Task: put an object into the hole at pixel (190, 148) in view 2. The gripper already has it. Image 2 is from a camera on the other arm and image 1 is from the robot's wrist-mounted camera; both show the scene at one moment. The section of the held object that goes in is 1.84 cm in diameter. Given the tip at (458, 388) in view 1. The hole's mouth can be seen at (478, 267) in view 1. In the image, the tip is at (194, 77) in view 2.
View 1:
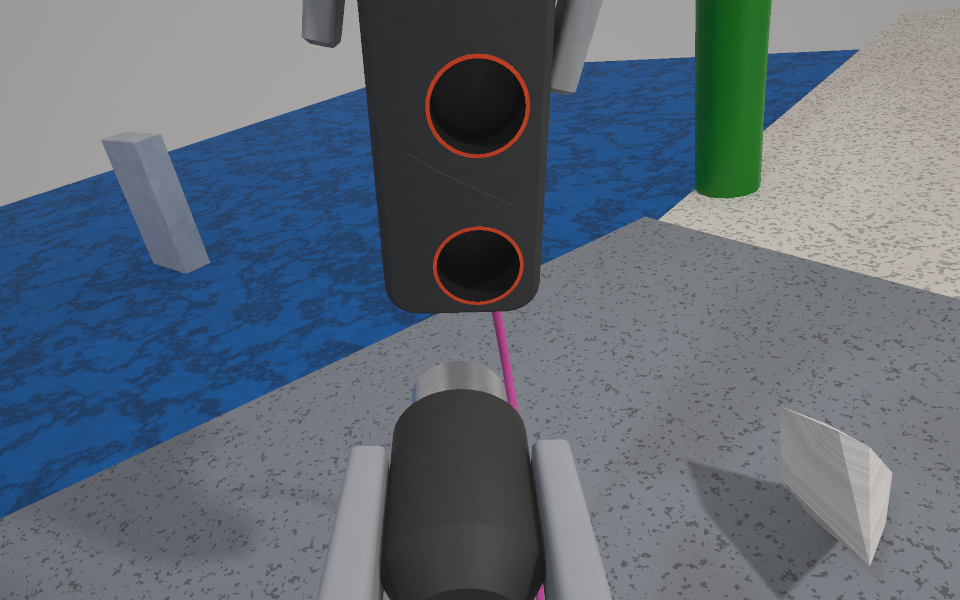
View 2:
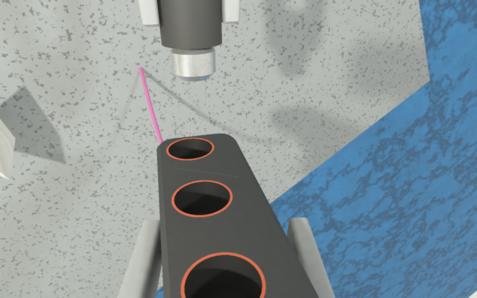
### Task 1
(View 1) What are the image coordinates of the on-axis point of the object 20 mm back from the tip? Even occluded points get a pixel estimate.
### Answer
(460, 464)
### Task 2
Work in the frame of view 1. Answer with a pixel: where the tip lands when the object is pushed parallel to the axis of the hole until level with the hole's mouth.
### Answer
(456, 310)
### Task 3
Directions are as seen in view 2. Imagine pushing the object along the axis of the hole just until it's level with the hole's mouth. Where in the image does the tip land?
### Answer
(198, 135)
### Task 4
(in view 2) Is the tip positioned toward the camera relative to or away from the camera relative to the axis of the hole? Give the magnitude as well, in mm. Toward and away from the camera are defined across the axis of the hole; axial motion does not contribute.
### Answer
12 mm away
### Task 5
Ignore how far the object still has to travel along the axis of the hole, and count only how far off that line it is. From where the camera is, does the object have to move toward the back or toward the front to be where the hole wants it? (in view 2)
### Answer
front
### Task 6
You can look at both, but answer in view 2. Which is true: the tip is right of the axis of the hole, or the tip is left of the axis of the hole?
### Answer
Right
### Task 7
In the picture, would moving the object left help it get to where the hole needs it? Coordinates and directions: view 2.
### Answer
Yes
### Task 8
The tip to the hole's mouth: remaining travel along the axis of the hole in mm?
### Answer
28 mm
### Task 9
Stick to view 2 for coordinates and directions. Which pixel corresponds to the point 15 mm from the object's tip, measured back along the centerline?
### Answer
(192, 40)
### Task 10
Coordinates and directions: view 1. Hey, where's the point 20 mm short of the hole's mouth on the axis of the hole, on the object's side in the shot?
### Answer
(482, 318)
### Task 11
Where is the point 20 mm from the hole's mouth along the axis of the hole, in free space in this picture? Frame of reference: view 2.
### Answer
(186, 104)
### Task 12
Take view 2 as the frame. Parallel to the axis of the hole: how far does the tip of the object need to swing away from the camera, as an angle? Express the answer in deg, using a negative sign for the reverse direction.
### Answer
0
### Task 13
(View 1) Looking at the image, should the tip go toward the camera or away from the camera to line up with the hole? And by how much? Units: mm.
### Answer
11 mm toward
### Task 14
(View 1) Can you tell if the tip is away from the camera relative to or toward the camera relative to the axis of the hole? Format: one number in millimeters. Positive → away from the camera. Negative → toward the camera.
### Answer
11
